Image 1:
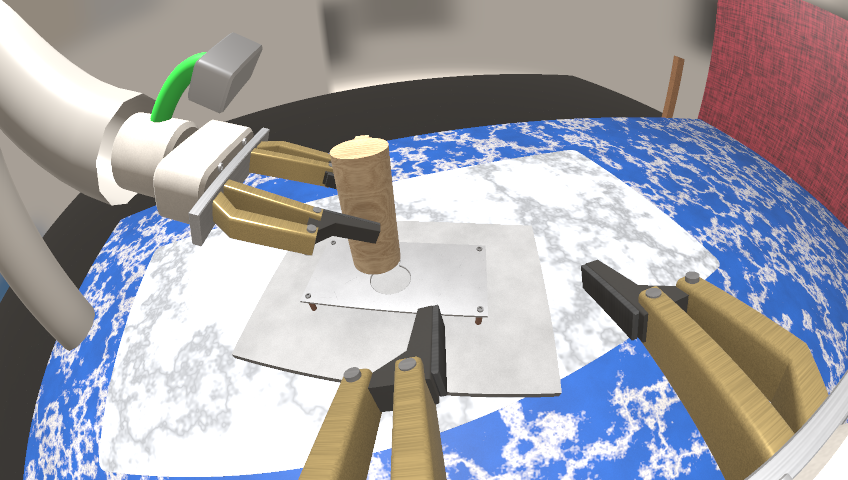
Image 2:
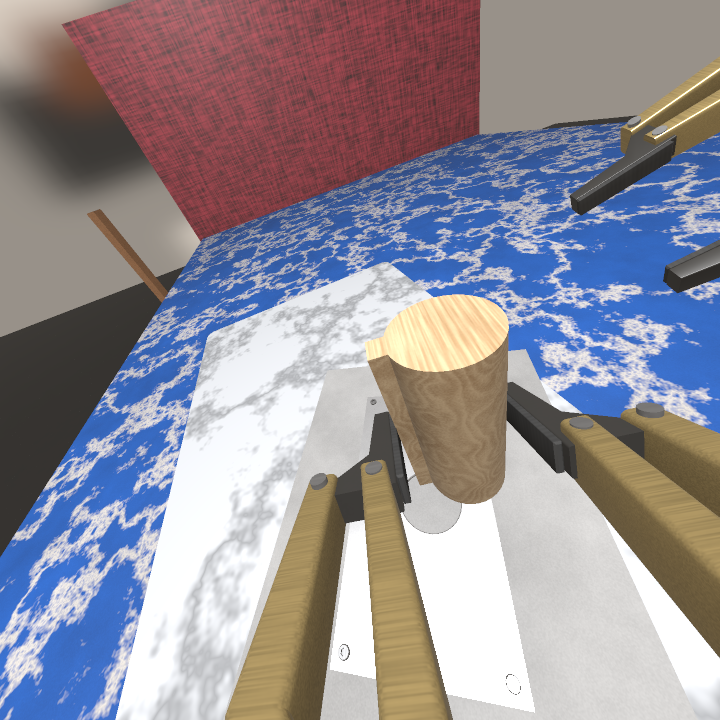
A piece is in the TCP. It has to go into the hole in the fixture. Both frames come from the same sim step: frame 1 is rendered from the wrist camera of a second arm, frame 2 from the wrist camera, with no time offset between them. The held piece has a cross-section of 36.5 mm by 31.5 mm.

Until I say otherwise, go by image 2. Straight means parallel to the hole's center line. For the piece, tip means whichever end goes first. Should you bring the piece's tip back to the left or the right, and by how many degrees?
The left, 3°
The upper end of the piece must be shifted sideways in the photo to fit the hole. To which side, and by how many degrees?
Right, 3°
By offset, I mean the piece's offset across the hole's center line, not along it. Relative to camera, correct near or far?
Far
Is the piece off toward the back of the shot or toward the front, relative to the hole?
Toward the front
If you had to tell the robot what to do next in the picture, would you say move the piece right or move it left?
I'd say move it left.
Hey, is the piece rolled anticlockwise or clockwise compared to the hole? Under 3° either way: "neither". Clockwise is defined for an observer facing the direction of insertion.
anticlockwise
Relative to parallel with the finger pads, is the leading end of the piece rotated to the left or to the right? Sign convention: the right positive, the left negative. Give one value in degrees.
3
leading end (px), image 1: [376, 258]
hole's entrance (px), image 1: [390, 278]
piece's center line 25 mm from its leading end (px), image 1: [371, 226]
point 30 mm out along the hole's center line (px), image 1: [385, 250]
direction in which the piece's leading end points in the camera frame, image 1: [0.04, 0.79, 0.61]
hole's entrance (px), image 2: [430, 499]
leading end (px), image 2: [464, 465]
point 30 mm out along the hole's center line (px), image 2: [423, 474]
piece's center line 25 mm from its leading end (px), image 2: [459, 434]
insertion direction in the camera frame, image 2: [0.26, 0.73, 0.64]
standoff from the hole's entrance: 39.9 mm
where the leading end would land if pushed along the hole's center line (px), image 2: [466, 501]
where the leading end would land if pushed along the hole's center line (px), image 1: [385, 296]
